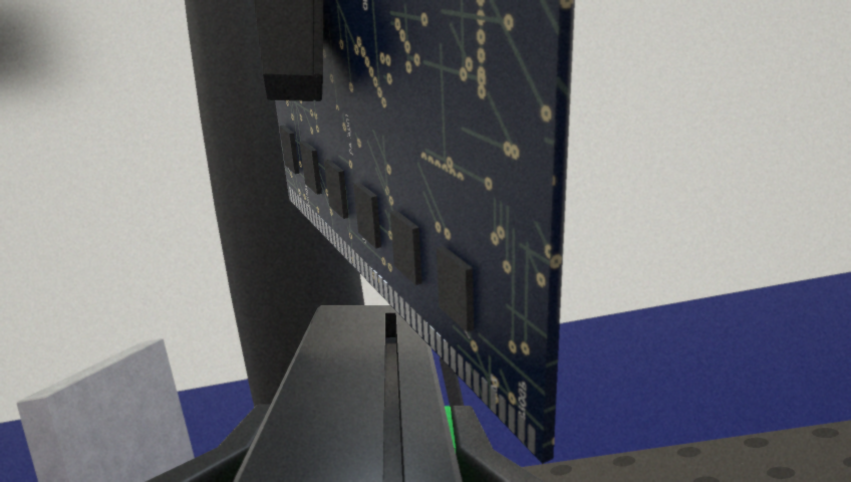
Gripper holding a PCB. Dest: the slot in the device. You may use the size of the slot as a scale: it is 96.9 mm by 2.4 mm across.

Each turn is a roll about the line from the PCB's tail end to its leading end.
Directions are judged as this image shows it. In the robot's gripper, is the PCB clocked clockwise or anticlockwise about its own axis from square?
Anticlockwise
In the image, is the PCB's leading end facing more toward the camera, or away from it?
Away
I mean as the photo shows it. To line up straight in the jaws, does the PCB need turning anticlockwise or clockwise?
Clockwise
